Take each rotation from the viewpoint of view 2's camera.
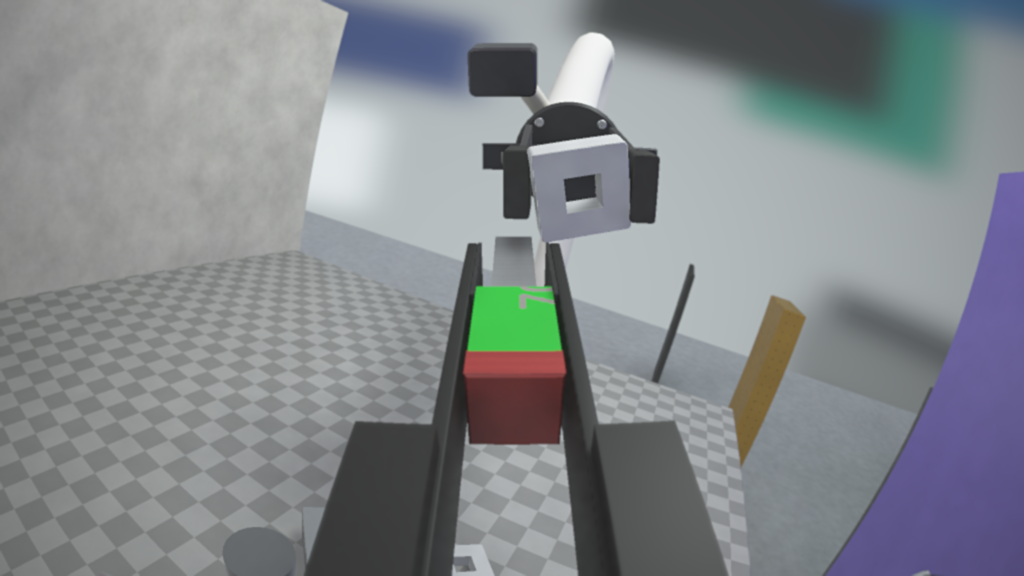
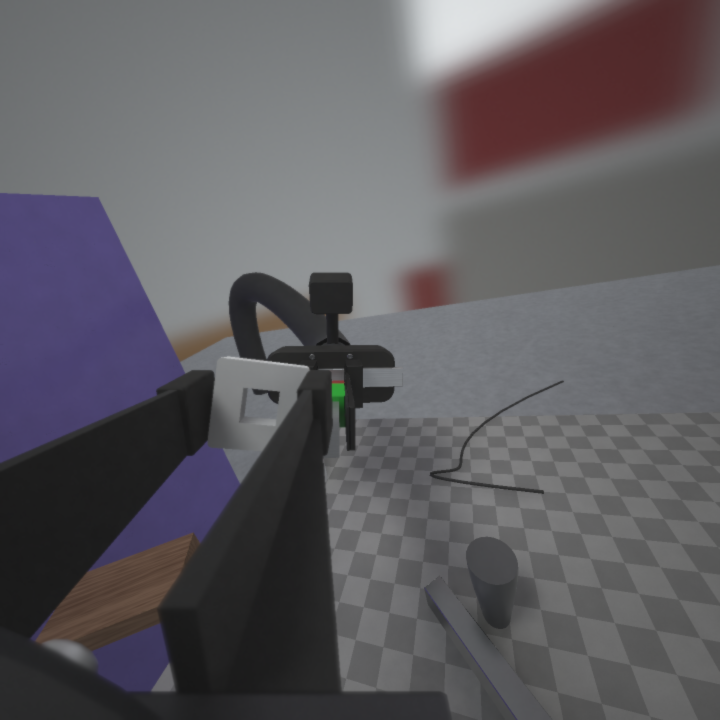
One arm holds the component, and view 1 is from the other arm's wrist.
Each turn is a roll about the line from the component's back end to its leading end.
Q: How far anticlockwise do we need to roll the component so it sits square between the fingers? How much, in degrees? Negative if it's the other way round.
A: 8
